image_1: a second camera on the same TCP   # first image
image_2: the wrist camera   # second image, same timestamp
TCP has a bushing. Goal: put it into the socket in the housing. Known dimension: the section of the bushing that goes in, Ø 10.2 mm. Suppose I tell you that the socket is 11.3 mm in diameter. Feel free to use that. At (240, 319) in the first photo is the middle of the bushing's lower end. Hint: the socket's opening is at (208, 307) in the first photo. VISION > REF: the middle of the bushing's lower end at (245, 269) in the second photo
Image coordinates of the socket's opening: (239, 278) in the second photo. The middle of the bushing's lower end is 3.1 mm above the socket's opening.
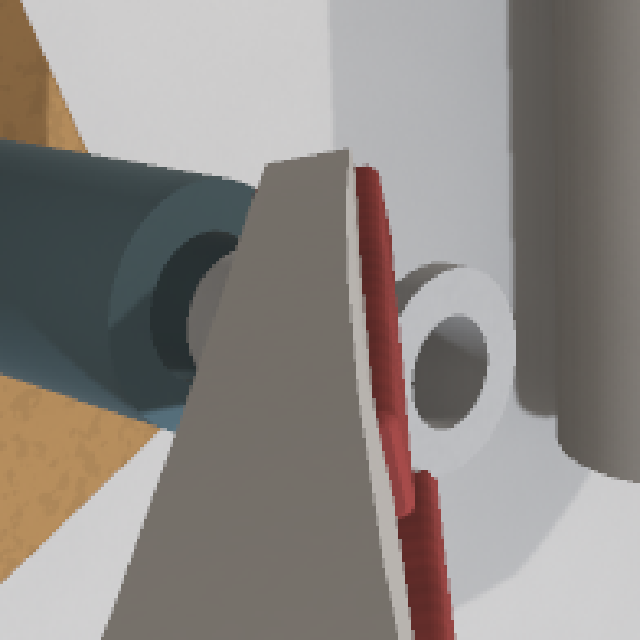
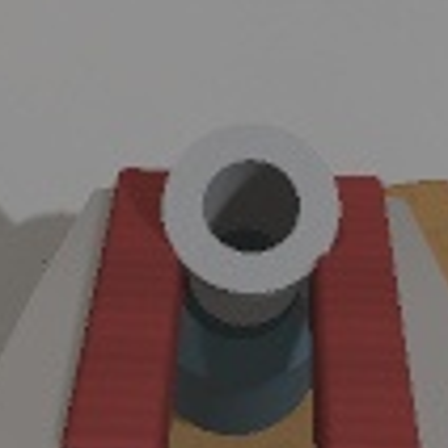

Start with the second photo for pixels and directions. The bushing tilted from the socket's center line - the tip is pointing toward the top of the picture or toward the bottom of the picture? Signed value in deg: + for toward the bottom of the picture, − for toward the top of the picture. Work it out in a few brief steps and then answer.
Tip at (245, 269)
10 mm back along its center line: (248, 239)
If it were straight, that would be at (247, 239)
The difference has a component of 0.0 px toward the bottom of the picture
At about 11.53 px/mm, that's 0.0 / 11.53 = 0.0 mm
Its rear end leans asin(0.0 / 10) = 0° that way
=> 0

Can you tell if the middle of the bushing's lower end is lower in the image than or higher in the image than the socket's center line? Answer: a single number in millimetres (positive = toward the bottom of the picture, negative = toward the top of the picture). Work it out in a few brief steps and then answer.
Tip at (245, 269), socket at (239, 278)
Gap along the axis ≈ 3.1 mm
Pushed straight in, it lands at (244, 277)
Its miss has a component of 1.2 px toward the top of the picture
Scale that way ≈ 10.62 px/mm
Offset = 1.2 / 10.62 = 0.1 mm
=> -0.1
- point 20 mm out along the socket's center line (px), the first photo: (414, 358)
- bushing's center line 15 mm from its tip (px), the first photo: (395, 358)
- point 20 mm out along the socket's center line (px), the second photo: (244, 217)
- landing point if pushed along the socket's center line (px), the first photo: (211, 311)

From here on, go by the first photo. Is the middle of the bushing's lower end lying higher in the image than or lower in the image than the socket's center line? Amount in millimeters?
lower, 0.3 mm
